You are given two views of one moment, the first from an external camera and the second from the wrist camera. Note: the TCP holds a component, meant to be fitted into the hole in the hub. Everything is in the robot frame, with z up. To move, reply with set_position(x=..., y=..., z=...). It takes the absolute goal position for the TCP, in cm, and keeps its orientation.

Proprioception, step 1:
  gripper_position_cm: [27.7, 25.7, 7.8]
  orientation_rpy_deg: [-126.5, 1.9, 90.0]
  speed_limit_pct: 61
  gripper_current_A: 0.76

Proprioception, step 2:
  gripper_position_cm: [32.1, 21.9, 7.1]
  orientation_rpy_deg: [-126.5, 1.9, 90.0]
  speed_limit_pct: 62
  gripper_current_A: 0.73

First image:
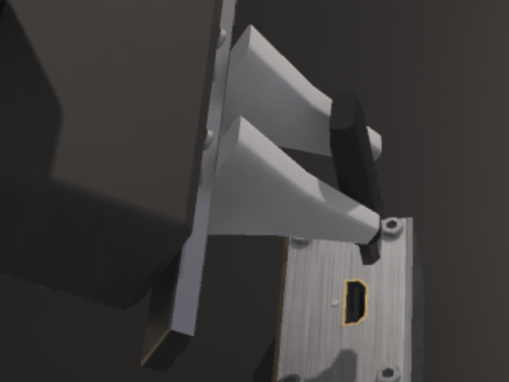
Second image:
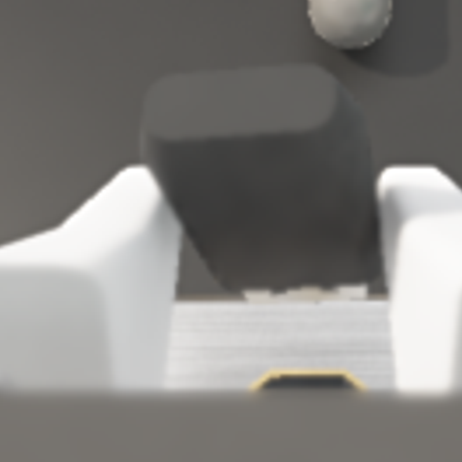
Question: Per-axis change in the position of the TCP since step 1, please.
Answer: [4.4, -3.8, -0.7]
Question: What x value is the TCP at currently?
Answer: 32.1 cm
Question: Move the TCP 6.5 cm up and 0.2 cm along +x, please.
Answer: set_position(x=32.3, y=21.9, z=13.6)
